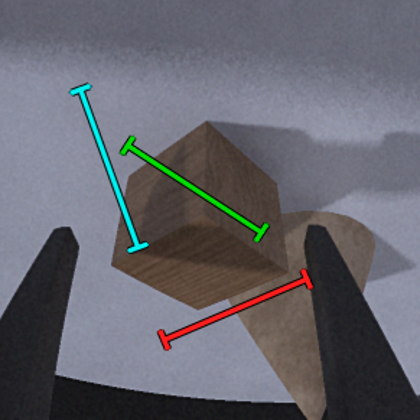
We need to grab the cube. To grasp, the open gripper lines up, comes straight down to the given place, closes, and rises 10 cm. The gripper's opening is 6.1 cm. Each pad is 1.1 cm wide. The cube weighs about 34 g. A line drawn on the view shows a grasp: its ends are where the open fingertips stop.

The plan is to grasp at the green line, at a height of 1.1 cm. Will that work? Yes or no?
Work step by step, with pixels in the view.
Open fingertips: (127, 145) and (261, 232)
Way in: clear.
The fingers overlap it by 2.7 cm from their tips.
Width at the pads: 3.8 cm
Once gripped, the pads press on it head-on.
Weight: about 34 g
Center of mass: (201, 221), 0.3 cm horizontally from the middle of where it's gripped
The pads can hold that.
Answer: Yes
